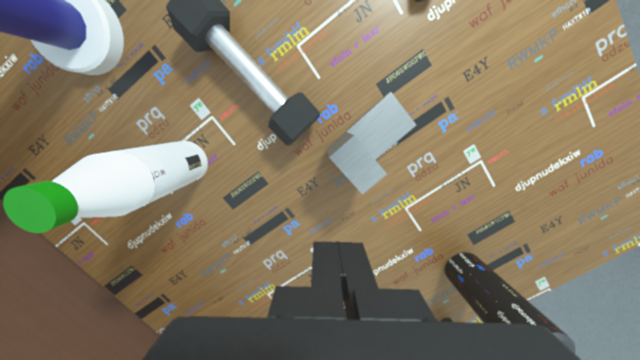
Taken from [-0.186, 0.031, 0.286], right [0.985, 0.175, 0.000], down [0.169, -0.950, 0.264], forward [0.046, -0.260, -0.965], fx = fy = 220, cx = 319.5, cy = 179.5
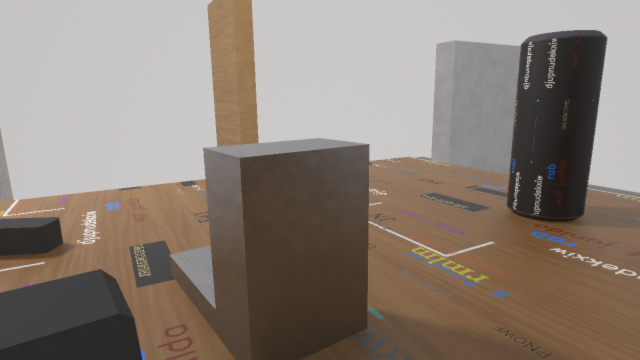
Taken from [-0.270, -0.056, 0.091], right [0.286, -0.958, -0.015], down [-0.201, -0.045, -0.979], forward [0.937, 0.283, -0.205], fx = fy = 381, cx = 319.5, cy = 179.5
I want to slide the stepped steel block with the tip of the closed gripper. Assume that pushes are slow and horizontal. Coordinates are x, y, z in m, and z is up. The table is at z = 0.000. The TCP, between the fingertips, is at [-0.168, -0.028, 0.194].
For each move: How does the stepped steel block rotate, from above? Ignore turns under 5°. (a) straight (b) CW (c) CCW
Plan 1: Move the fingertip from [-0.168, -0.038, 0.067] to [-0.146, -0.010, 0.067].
a
